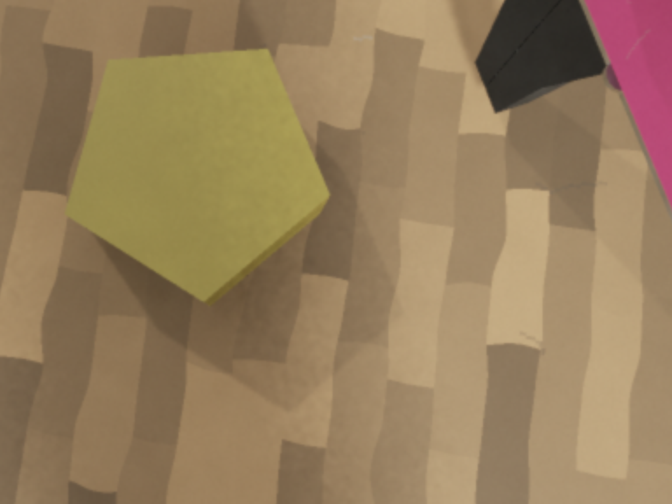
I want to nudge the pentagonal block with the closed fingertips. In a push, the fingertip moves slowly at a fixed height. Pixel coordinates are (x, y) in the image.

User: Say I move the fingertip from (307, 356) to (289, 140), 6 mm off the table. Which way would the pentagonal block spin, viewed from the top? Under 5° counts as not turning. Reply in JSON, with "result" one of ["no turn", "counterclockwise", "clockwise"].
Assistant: {"result": "counterclockwise"}
